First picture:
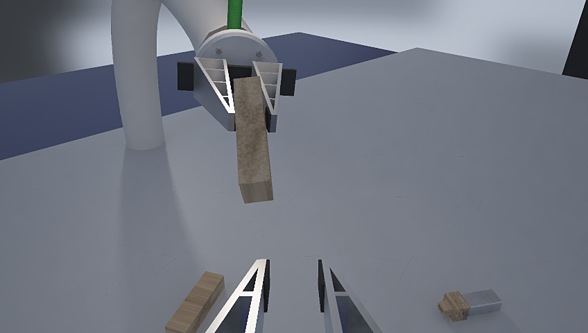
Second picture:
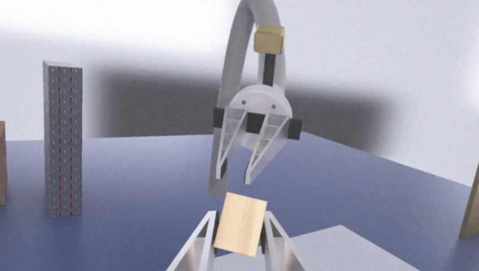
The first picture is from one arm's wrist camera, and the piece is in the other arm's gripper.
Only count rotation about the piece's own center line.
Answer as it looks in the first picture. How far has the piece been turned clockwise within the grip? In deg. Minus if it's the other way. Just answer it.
-13.5
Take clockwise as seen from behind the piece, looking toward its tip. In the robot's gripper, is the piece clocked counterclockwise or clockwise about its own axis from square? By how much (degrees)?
13.5° clockwise
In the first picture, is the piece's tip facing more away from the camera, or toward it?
Toward
